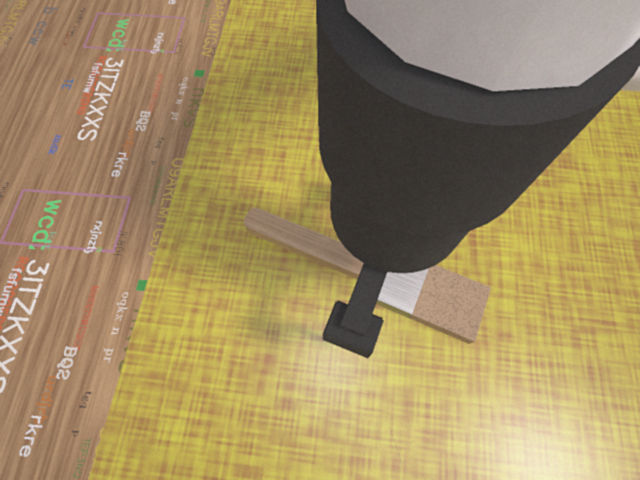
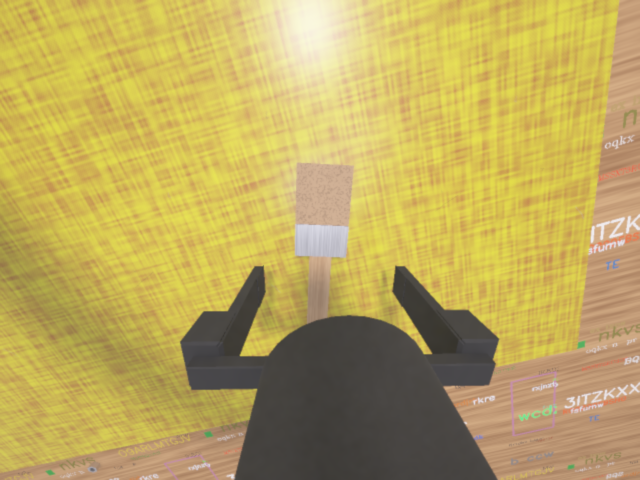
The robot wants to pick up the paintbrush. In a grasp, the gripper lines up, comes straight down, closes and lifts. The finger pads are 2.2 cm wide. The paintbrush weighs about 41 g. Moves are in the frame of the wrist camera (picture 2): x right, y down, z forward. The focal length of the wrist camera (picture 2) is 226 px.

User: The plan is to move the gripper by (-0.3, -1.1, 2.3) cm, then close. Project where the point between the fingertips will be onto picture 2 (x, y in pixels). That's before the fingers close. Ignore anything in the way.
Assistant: (325, 261)

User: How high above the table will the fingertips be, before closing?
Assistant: 0.8 cm

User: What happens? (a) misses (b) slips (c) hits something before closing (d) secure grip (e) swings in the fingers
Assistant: d

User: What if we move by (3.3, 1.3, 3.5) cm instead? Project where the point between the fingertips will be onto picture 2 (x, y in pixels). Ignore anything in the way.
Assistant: (365, 286)

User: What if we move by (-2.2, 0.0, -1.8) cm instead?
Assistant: (297, 283)

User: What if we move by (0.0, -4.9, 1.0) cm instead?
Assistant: (329, 213)

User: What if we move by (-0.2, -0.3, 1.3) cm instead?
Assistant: (326, 272)

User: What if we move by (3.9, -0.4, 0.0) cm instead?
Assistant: (382, 272)

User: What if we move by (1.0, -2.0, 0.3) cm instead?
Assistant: (342, 251)
